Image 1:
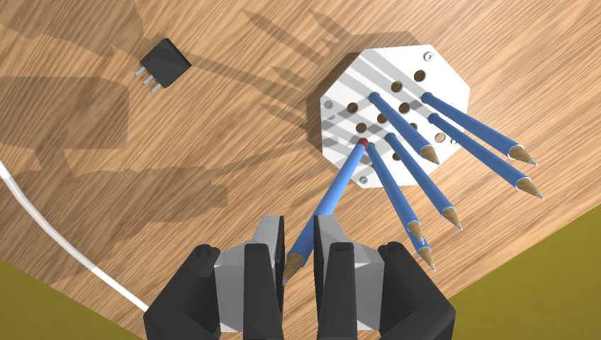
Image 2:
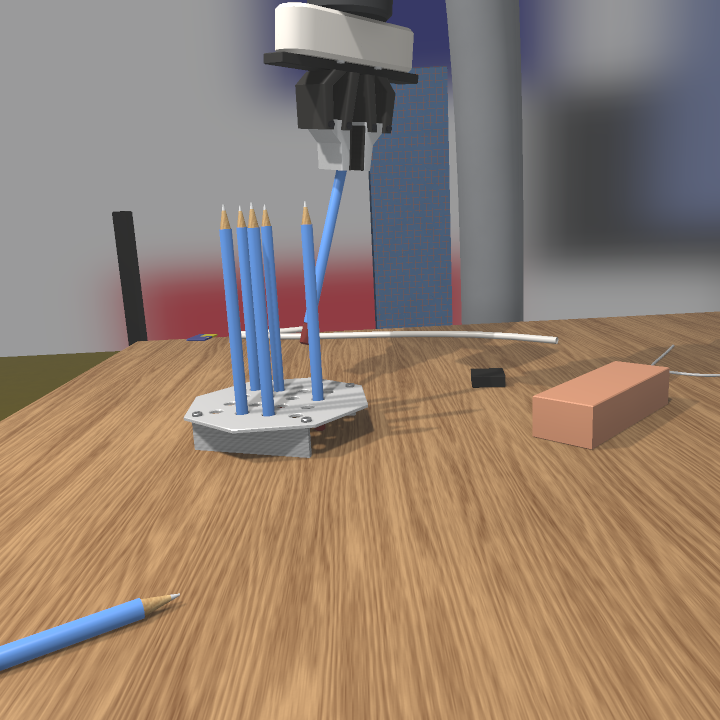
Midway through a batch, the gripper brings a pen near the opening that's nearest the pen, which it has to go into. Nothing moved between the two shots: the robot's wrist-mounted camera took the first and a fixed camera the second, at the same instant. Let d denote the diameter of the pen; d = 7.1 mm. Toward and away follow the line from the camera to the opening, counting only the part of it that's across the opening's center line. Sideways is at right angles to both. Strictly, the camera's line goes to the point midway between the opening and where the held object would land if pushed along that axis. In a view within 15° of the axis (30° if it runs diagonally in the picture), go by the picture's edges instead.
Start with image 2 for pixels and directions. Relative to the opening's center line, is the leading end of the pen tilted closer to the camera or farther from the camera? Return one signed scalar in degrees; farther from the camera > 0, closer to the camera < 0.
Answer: -13.5

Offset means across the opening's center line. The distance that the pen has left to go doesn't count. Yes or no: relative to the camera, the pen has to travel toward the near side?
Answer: Yes

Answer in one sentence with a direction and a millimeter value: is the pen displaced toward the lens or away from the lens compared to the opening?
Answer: It is displaced 2.6 mm away from the lens.

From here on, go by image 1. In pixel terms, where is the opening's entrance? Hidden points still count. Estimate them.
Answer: (361, 128)

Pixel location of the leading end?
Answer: (363, 142)

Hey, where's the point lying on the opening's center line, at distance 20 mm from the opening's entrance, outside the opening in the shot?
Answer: (366, 136)

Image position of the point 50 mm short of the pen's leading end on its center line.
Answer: (347, 170)

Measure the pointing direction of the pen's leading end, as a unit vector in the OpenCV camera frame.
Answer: [0.35, -0.39, 0.85]

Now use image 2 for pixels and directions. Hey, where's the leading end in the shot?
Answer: (304, 344)

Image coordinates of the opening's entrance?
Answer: (303, 390)

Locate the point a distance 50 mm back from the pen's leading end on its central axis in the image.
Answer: (320, 271)

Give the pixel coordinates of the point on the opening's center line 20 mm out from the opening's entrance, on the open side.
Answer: (301, 361)

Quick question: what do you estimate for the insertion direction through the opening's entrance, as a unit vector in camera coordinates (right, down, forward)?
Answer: [0.05, 0.98, 0.21]

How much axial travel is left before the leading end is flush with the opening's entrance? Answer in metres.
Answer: 0.0310 m

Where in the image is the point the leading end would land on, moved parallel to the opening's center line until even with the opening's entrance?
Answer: (307, 389)

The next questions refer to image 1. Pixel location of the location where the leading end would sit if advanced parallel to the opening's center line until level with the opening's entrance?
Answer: (356, 128)
